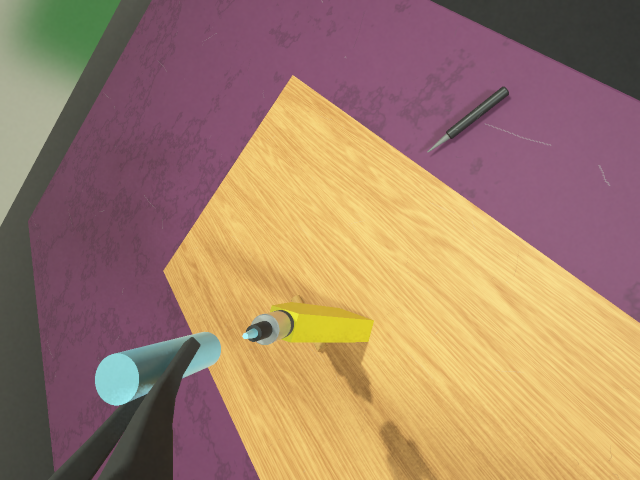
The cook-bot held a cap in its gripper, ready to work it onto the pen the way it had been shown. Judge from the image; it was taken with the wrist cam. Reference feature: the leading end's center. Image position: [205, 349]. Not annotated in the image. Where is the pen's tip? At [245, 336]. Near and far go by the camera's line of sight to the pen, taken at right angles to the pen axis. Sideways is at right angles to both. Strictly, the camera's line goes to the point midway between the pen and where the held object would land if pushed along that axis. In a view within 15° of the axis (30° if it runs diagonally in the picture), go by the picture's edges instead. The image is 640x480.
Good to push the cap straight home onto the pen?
Yes. It's lined up and straight, so slide it straight on.
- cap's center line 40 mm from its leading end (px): [136, 372]
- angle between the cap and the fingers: 24°
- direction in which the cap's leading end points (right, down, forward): [0.19, 0.11, 0.98]
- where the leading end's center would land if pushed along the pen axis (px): [245, 335]
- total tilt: 0°
